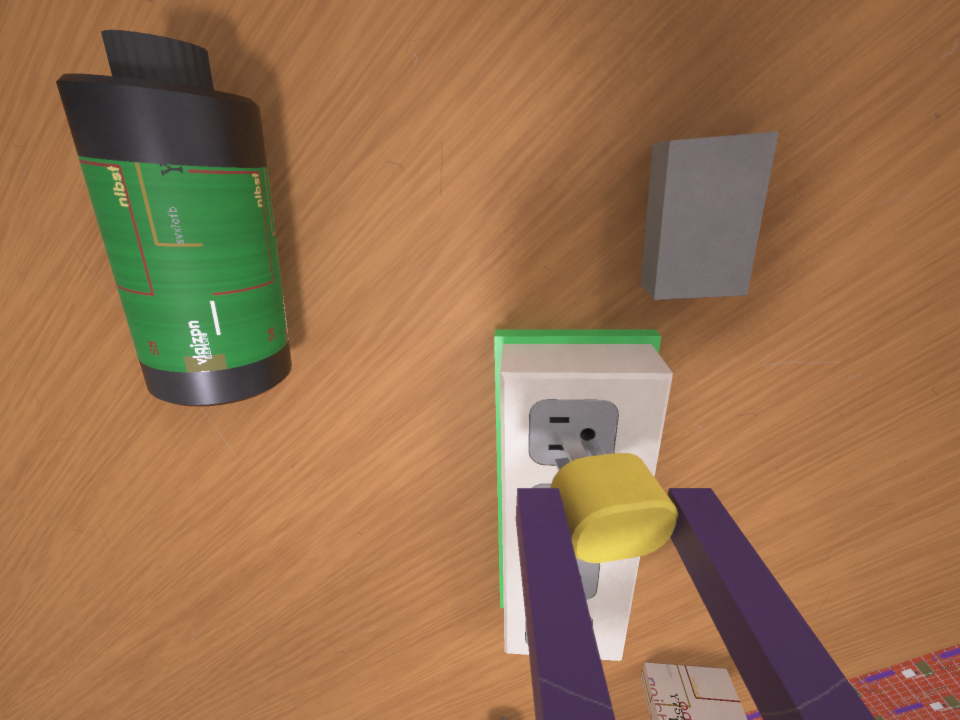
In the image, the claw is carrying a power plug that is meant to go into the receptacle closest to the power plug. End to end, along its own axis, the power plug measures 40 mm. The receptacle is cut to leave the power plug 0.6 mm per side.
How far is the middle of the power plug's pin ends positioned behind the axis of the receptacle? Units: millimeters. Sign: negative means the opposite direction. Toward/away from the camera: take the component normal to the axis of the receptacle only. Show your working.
Tip at (576, 444), receptacle at (572, 434)
Gap along the axis ≈ 4.2 mm
Pushed straight in, it lands at (575, 438)
Its miss has a component of 4.3 px away from the viewer
Scale that way ≈ 2.16 px/mm
Offset = 4.3 / 2.16 = 2.0 mm
Answer: 2.0
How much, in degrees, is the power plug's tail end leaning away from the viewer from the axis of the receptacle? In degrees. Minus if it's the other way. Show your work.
If it were straight, the power plug would be seen about 37° from end-on
It's seen about 47° from end-on
Its tail end leans 47 - 37 = 10° away from the viewer, so its tip points toward the viewer
Answer: 10
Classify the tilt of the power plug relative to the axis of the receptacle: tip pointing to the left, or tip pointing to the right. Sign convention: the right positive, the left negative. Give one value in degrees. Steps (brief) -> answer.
Tip at (576, 444)
30 mm back along its center line: (611, 508)
If it were straight, that would be at (588, 503)
The difference has a component of 21.5 px to the right
At about 3.27 px/mm, that's 21.5 / 3.27 = 6.6 mm
Its tail end leans asin(6.6 / 30) = 13° that way, so its tip points to the left
Answer: -13
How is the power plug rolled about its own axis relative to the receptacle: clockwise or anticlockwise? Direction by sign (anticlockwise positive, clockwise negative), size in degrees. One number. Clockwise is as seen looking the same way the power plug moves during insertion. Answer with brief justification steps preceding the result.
Across its tip, its midline runs from (555, 447) to (597, 442)
Matched to the receptacle, that would run from (555, 447) to (597, 441)
So it's rolled about 2° clockwise
Answer: -2
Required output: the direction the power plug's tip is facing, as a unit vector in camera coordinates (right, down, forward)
[-0.17, -0.50, 0.85]
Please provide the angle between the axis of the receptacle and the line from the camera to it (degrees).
36°
